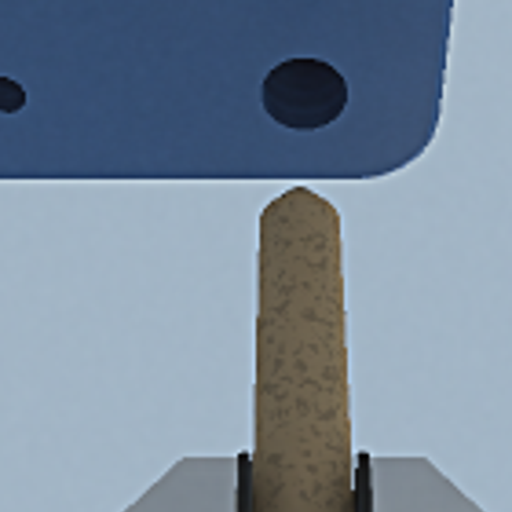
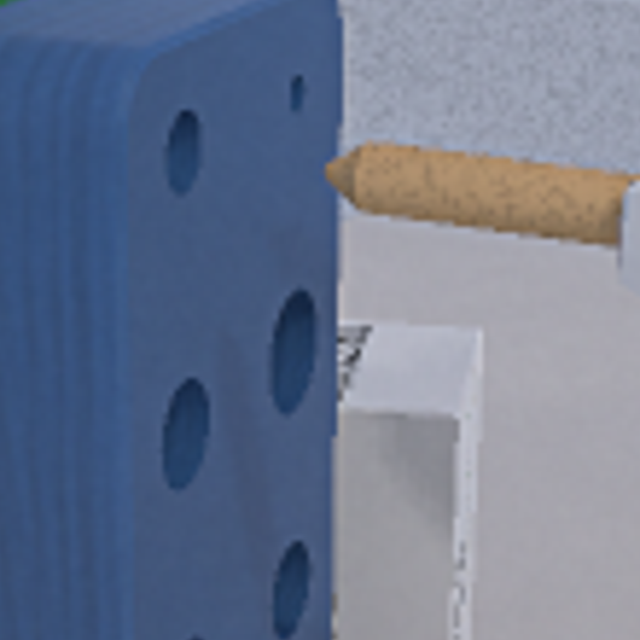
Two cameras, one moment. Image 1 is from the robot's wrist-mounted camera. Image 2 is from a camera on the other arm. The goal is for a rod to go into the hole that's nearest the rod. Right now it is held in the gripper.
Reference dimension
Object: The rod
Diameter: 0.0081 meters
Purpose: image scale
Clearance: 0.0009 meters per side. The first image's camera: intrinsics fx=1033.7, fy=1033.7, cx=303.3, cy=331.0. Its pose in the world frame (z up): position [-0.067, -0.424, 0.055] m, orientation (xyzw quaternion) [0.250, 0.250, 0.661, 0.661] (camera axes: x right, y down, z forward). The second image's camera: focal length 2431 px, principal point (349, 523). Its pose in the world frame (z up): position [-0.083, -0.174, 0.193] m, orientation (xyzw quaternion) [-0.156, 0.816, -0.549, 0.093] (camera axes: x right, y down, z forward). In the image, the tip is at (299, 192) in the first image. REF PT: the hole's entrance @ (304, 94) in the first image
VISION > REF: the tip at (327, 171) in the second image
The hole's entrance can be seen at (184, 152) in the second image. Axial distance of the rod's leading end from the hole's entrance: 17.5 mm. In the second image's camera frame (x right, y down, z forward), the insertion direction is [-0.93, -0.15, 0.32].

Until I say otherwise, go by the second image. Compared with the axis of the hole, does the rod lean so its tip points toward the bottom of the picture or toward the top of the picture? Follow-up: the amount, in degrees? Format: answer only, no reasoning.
1 deg up
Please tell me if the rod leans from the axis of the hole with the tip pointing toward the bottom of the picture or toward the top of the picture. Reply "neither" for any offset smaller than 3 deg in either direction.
neither
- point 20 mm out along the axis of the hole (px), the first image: (304, 212)
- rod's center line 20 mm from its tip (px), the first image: (301, 336)
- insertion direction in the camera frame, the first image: [0.00, -0.75, 0.66]
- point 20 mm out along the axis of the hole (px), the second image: (346, 171)
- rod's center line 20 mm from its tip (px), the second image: (495, 193)
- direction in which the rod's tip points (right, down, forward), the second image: [-0.93, -0.17, 0.33]
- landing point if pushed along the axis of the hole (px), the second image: (186, 155)
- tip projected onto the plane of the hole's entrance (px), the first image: (299, 91)
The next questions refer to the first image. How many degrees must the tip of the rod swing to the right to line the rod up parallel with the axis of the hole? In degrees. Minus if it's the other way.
1
